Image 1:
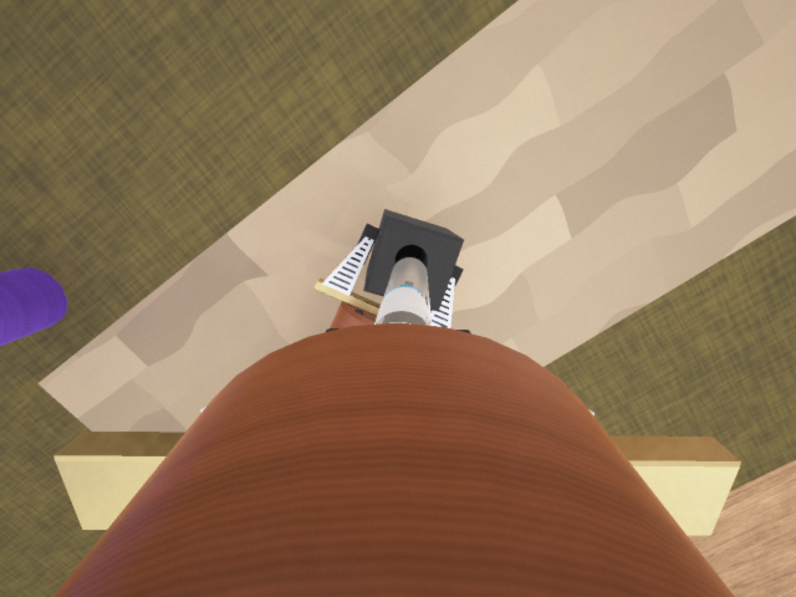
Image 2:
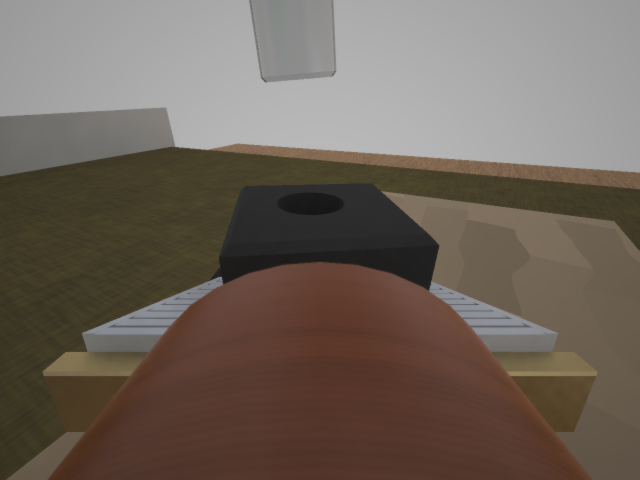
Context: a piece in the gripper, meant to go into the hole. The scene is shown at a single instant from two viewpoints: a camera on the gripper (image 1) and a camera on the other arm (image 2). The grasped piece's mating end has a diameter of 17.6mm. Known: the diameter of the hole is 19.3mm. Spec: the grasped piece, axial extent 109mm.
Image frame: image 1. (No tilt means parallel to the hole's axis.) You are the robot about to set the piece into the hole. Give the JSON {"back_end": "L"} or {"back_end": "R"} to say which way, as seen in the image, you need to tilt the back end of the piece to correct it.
{"back_end": "R"}
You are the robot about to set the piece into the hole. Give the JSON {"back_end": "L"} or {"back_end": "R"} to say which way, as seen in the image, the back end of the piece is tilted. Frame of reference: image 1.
{"back_end": "L"}
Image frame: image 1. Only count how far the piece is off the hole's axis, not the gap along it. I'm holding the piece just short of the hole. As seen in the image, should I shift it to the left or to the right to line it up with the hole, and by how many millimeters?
To the right, 3.3 mm
